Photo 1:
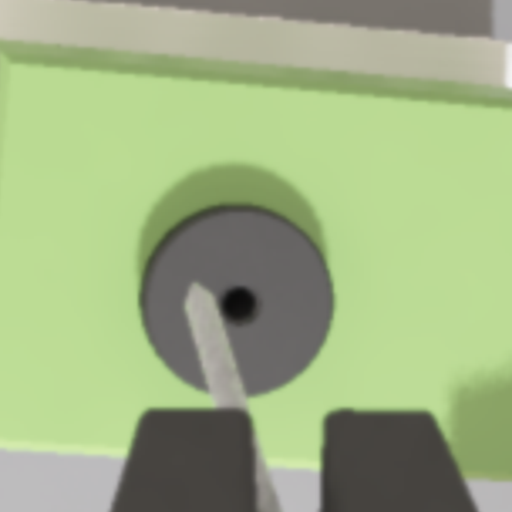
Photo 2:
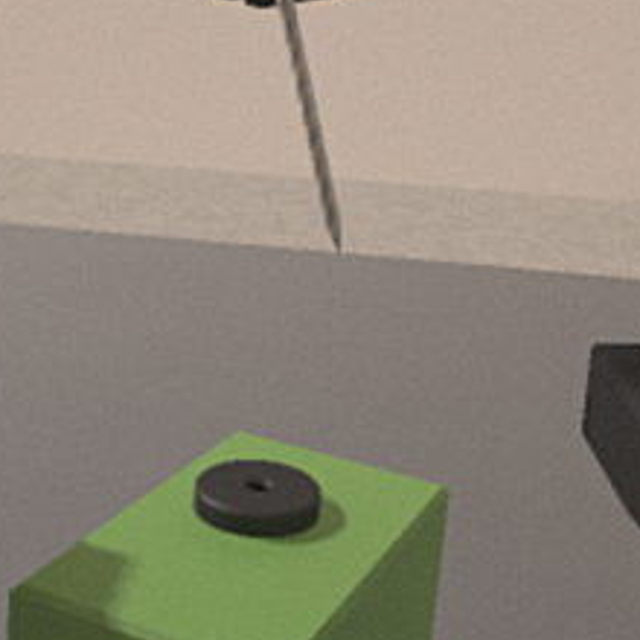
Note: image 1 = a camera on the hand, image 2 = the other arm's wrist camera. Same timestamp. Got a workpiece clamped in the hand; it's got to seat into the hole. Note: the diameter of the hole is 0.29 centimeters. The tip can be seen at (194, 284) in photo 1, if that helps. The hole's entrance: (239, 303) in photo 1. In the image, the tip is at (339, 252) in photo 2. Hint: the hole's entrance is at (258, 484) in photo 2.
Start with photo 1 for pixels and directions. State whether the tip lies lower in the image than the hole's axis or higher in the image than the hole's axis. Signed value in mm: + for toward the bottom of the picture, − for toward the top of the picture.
-5.6

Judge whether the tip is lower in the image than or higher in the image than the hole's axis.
higher

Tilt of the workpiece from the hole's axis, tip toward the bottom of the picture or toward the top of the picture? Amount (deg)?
up, 18°

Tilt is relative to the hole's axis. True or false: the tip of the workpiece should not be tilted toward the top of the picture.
True

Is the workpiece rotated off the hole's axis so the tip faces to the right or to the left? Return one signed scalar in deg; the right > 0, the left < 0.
-1

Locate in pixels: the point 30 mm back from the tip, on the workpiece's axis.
(259, 496)

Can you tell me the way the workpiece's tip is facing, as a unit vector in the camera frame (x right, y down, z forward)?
[-0.16, -0.39, 0.91]

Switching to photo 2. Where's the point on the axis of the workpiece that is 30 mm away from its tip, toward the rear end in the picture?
(288, 14)

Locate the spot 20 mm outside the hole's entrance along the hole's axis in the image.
(270, 335)

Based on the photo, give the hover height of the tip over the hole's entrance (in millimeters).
29.9 mm

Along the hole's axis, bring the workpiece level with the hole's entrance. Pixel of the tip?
(318, 472)

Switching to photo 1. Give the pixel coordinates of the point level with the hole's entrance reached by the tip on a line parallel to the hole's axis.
(150, 238)

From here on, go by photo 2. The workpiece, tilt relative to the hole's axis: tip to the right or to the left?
right

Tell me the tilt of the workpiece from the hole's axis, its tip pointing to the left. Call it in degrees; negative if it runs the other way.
-17
